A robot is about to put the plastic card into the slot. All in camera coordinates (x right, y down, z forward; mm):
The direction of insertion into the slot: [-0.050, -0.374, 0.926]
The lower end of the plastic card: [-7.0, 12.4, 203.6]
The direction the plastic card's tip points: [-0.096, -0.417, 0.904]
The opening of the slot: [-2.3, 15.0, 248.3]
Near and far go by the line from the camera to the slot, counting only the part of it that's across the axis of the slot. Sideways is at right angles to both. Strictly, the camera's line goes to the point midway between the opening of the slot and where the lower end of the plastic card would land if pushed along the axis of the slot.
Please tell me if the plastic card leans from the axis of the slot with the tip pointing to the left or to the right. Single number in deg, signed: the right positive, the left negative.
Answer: -2

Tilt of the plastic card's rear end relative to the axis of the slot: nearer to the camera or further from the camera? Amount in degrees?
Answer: Further, 3°

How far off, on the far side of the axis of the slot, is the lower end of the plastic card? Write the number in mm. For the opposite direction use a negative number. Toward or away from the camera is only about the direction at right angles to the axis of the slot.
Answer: -19.5

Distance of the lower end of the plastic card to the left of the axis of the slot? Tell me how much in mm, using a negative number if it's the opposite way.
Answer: 5.6
